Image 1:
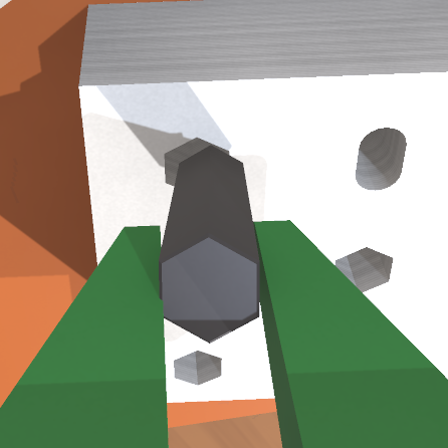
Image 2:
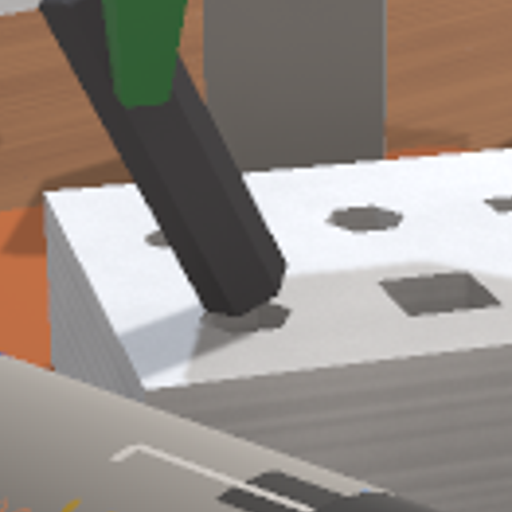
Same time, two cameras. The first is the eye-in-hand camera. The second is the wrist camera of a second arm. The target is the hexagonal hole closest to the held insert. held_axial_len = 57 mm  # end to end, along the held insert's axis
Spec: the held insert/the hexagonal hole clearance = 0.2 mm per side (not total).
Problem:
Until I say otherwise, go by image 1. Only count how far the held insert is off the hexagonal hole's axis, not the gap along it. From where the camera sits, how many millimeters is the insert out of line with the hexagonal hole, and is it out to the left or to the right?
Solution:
3 mm, to the right

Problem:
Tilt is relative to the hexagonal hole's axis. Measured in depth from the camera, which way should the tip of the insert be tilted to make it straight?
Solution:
Toward the camera

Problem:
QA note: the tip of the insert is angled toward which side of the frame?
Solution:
Right

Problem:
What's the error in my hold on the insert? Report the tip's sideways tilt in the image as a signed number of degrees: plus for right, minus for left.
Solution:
2°

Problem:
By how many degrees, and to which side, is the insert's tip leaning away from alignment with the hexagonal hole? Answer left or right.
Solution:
2 degrees, right

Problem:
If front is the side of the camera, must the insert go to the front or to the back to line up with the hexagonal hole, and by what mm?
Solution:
To the front, 1 mm.

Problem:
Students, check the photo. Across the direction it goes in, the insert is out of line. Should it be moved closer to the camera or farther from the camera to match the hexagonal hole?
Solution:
Closer

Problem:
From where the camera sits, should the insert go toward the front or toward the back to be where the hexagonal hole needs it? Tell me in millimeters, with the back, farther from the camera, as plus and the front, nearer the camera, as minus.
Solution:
-1 mm
